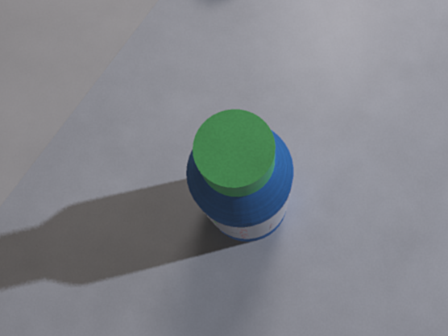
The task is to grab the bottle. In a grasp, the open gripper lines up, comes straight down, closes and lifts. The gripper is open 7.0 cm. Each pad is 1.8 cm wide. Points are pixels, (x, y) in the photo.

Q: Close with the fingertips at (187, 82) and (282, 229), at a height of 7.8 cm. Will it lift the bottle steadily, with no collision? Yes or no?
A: Yes
